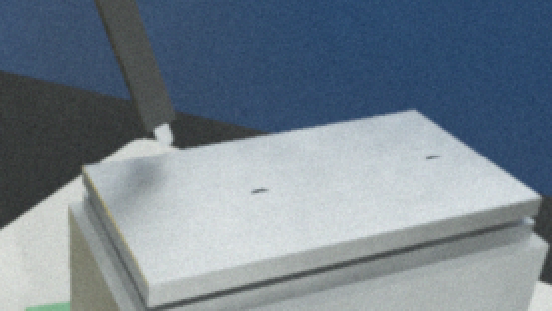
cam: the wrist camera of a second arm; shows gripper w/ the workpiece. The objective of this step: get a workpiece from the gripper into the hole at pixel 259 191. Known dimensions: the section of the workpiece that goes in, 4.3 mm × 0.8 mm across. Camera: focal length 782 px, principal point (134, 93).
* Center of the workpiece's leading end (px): (167, 144)
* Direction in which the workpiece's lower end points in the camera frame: [0.32, 0.85, 0.41]
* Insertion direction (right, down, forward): [-0.02, 0.89, 0.45]
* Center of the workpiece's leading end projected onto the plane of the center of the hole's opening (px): (167, 148)
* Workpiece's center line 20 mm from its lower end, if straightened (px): (170, 84)

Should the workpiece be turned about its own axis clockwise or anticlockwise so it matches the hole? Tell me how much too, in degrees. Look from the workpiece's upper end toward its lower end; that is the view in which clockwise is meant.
Can't tell exactly from this view: probably between 46 degrees clockwise and 7 degrees anticlockwise. I'd look again from closer, or from another side.

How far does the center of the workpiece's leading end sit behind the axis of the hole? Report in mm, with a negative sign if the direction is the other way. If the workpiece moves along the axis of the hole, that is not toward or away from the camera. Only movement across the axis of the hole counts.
18.4

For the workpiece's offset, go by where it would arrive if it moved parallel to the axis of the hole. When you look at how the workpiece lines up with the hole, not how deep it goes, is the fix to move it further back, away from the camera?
No

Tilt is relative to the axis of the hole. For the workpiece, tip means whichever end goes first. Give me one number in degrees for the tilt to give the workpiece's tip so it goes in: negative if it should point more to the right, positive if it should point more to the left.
+20°
